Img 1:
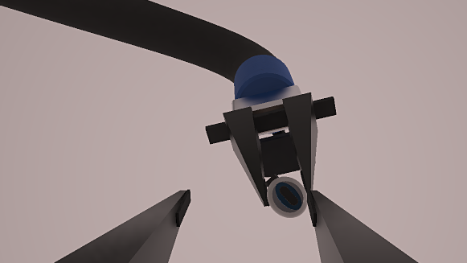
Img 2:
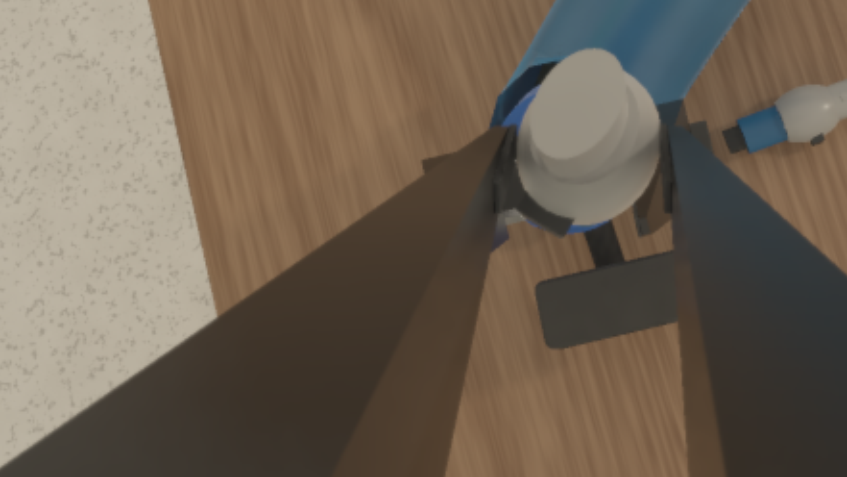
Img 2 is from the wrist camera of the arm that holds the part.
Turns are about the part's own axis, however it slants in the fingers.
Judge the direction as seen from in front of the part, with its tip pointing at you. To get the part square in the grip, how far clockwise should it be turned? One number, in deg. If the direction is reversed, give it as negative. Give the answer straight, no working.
30
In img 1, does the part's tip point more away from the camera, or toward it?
toward
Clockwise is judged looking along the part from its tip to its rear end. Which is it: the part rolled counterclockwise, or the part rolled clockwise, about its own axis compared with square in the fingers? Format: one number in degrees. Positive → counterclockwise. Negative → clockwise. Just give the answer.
30
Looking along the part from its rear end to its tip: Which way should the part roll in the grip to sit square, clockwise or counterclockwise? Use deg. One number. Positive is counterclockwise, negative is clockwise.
30
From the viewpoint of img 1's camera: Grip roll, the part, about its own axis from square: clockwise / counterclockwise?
counterclockwise
